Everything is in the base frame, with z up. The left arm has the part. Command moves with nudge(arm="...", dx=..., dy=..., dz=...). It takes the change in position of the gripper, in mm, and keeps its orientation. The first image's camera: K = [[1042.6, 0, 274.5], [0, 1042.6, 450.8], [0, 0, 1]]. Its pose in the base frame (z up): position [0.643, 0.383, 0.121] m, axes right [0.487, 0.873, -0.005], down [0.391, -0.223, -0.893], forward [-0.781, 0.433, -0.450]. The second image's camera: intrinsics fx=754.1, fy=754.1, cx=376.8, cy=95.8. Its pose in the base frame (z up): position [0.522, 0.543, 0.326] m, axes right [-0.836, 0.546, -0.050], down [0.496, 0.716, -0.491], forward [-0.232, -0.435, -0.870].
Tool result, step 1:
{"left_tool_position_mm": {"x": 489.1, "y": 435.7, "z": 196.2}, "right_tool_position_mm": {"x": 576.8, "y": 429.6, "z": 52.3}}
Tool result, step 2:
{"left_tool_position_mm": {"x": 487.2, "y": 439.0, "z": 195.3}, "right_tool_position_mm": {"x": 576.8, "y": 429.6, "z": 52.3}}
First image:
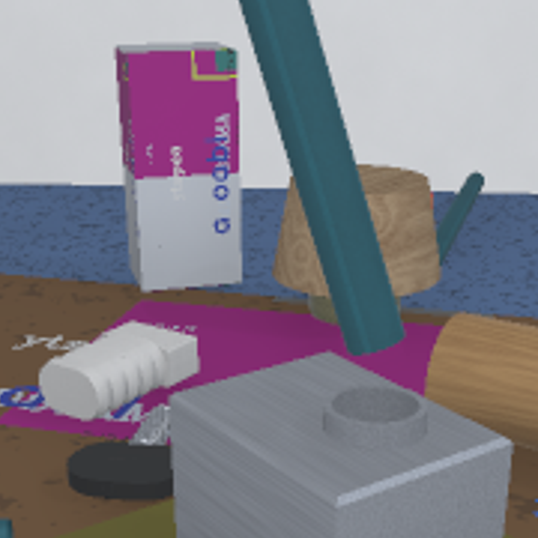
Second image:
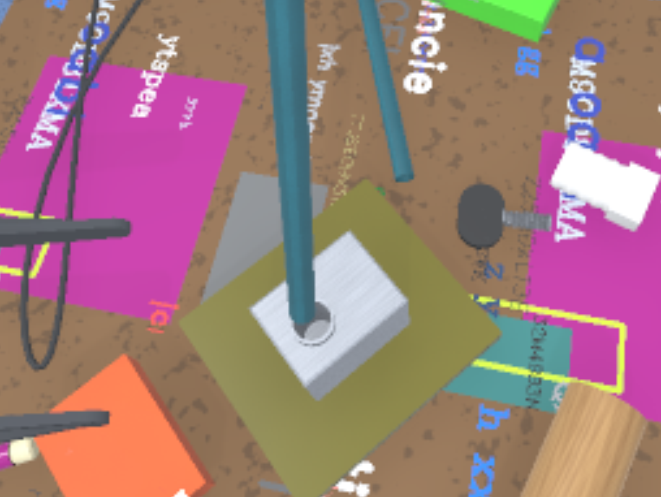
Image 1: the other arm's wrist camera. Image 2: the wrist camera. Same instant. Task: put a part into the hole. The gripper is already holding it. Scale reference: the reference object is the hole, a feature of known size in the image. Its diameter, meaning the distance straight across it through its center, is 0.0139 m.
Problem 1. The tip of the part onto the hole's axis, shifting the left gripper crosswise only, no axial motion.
nudge(arm="left", dx=-1.4, dy=1.4, dz=0.0)
